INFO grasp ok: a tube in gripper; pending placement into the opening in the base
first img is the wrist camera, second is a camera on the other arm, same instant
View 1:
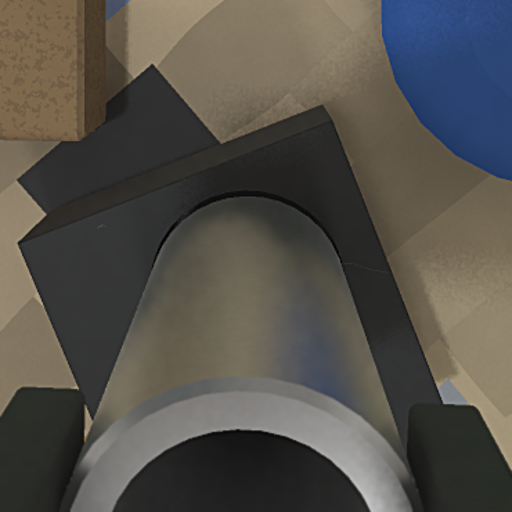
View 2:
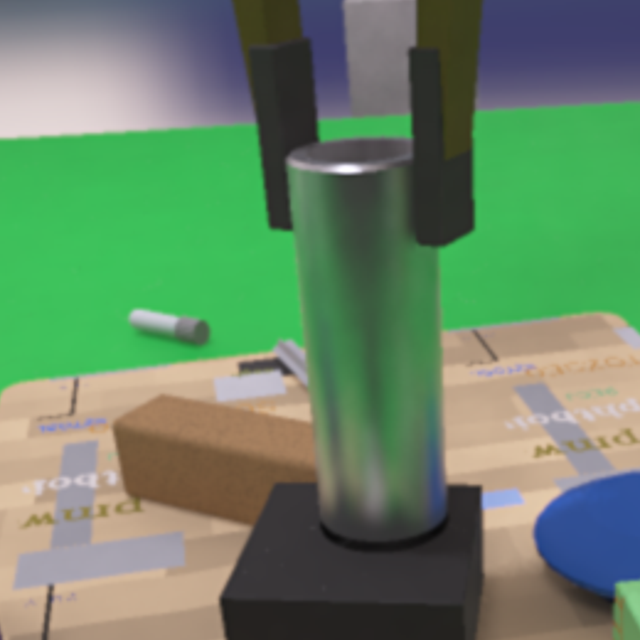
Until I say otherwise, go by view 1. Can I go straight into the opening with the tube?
Yes. It's lined up and straight, so push it straight in.
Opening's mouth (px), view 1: (247, 287)
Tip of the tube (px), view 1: (247, 292)
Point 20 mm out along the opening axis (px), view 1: (246, 318)
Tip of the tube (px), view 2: (383, 509)
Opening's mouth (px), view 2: (384, 520)
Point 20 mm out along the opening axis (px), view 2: (379, 454)
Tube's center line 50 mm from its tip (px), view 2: (372, 334)
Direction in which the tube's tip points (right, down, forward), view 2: [0.05, 0.85, 0.52]
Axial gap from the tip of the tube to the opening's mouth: 3.4 mm
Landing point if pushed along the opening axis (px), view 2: (384, 520)
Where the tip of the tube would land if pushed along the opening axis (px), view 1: (248, 287)
